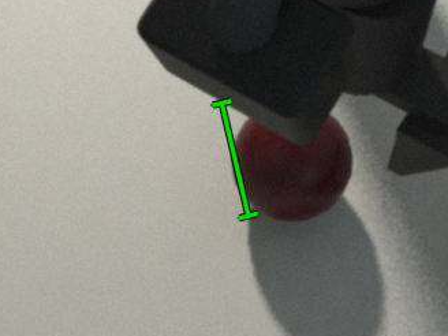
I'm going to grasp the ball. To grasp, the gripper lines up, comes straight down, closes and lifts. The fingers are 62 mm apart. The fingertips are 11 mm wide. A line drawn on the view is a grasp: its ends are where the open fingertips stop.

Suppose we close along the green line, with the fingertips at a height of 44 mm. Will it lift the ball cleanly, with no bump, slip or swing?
No.
